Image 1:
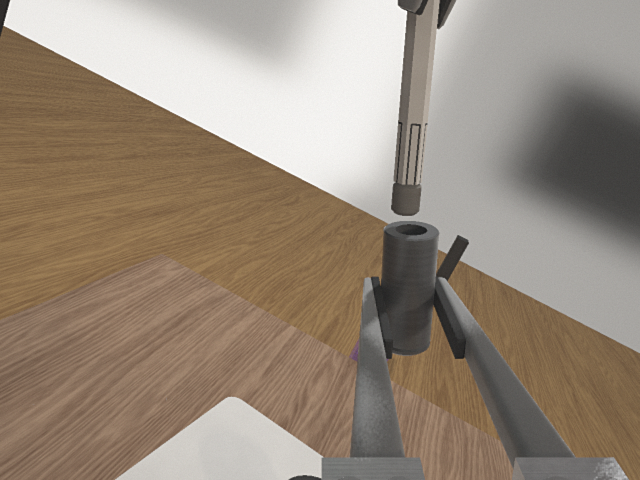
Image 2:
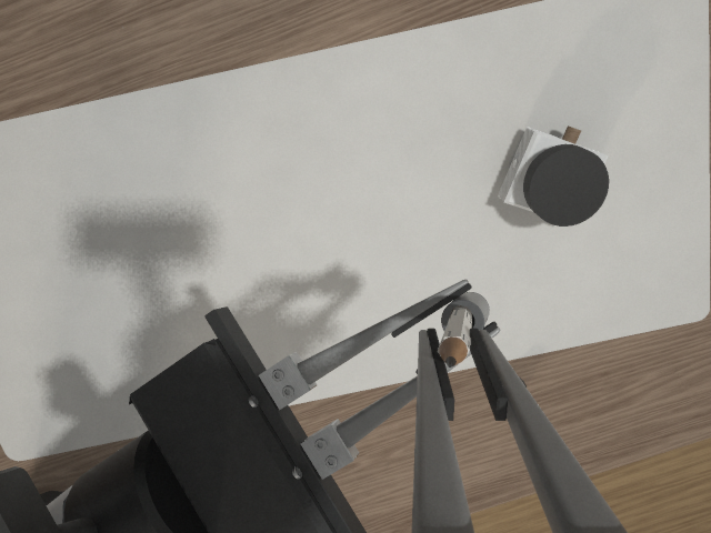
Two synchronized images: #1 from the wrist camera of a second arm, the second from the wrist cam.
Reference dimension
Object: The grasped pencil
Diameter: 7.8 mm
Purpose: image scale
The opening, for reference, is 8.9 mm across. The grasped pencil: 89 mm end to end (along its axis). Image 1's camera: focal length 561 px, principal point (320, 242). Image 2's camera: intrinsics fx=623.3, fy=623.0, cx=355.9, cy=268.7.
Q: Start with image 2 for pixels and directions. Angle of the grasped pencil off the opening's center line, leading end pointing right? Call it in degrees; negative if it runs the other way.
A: -4

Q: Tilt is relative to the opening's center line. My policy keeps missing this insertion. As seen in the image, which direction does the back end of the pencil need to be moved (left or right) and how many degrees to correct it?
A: Left, 4 degrees
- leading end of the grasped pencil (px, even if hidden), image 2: (461, 316)

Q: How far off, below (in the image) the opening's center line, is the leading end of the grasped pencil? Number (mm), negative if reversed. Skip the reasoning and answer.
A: -2.2

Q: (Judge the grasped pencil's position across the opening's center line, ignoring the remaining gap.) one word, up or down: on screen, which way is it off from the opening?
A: up
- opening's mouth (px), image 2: (462, 321)
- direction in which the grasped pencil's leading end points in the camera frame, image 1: [-0.04, 0.95, 0.32]
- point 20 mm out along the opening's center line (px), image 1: (415, 159)
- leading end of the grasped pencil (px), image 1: (404, 213)
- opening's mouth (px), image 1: (411, 229)
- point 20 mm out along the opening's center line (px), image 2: (456, 328)
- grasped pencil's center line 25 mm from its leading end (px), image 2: (459, 325)
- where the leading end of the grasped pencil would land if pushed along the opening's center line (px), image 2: (462, 314)
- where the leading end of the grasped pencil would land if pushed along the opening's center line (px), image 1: (403, 228)

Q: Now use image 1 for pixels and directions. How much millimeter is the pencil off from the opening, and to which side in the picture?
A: 2.1 mm to the left

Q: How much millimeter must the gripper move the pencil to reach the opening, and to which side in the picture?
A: 2.1 mm to the right
